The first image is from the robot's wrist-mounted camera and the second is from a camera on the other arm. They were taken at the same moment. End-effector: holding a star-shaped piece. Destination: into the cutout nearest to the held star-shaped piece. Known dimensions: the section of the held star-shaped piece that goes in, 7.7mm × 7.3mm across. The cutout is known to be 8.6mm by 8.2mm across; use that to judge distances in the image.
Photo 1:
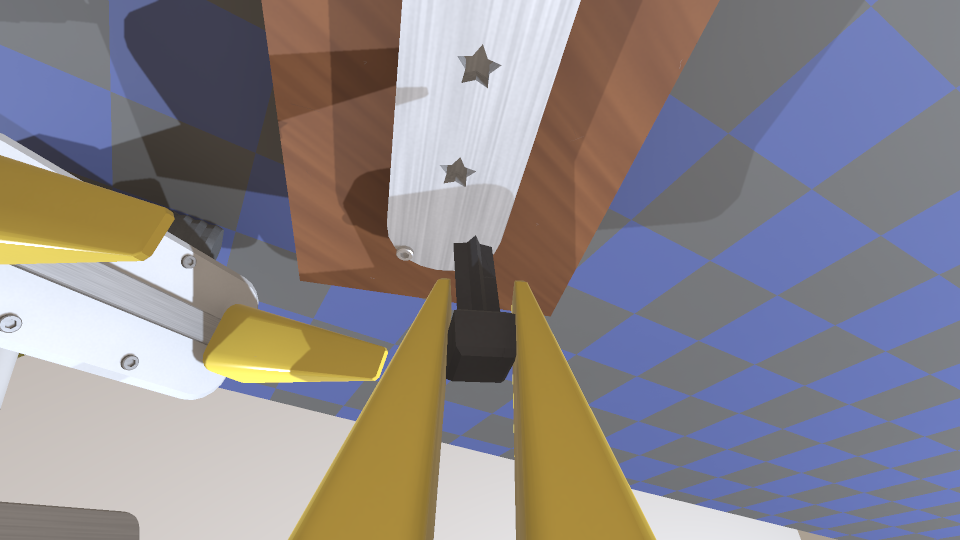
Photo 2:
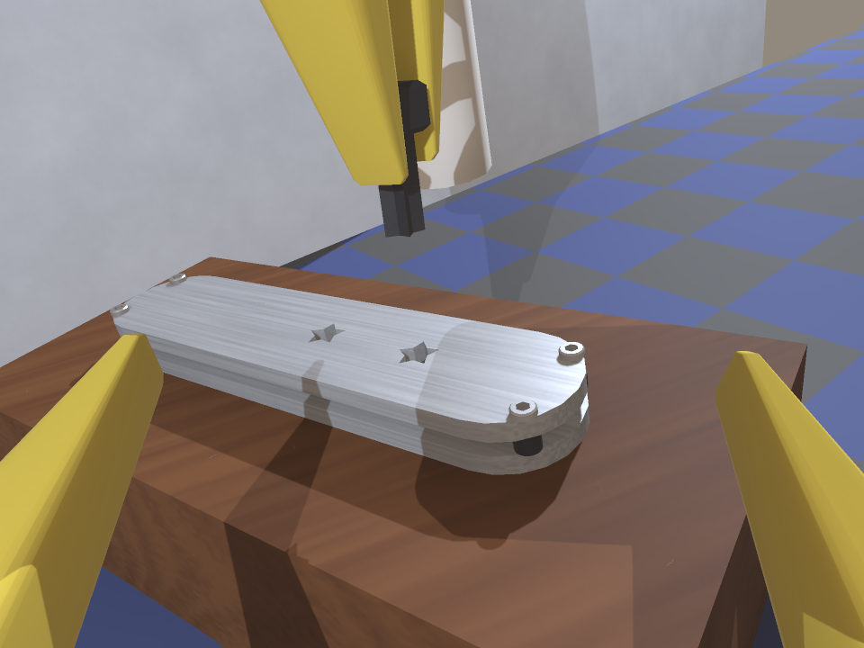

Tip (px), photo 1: (471, 249)
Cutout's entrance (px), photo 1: (457, 173)
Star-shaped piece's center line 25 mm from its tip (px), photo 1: (481, 362)
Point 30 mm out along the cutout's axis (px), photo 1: (447, 270)
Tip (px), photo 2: (403, 231)
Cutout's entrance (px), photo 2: (416, 353)
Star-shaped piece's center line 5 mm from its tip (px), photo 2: (400, 205)
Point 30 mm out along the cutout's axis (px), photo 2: (386, 211)
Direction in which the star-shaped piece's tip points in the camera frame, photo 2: [0.11, 0.91, 0.40]
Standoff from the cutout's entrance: 24.3 mm
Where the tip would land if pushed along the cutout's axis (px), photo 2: (426, 342)
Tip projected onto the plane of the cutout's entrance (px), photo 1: (475, 174)

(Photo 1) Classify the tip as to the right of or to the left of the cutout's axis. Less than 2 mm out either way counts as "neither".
Right

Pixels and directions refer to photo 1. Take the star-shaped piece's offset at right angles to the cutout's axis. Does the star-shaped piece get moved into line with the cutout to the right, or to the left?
left

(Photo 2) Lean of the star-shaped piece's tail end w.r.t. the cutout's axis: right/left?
Right

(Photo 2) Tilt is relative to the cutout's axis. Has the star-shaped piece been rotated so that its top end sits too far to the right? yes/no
yes
